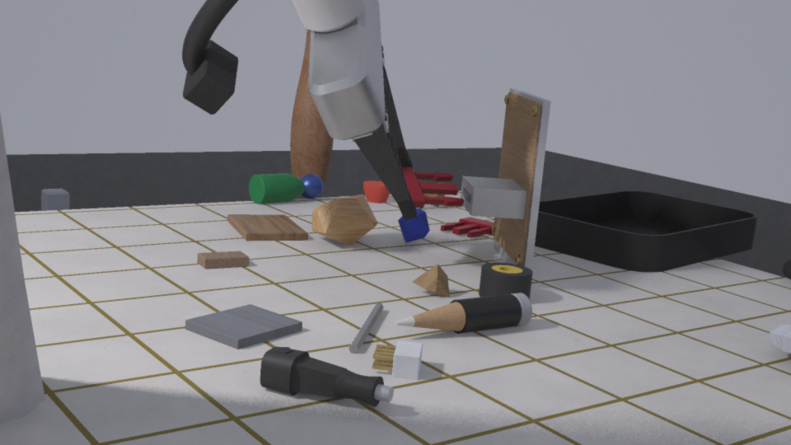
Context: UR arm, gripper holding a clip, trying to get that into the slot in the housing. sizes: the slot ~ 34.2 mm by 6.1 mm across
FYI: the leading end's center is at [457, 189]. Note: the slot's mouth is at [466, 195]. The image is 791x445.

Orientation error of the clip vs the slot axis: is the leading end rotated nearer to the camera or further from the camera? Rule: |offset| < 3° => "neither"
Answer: Further

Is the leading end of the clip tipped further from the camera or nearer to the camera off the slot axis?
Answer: Further

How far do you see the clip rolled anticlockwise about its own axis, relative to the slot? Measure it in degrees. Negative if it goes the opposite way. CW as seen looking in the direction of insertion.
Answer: -30

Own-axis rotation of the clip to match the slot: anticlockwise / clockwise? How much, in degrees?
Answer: Anticlockwise, 30°

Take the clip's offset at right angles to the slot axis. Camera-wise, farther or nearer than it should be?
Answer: Farther

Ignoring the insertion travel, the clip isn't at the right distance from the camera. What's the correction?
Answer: Bring it closer to the camera.
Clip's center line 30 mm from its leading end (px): [417, 187]
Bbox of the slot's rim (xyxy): [462, 186, 471, 204]
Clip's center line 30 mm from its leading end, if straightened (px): [414, 187]
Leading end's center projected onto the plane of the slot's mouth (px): [462, 190]
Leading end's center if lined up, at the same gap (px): [461, 195]
